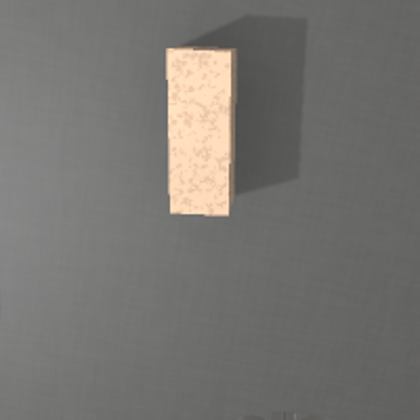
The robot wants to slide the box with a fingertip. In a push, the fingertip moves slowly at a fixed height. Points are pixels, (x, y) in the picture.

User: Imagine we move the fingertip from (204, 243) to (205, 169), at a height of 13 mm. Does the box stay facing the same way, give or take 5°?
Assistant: Yes
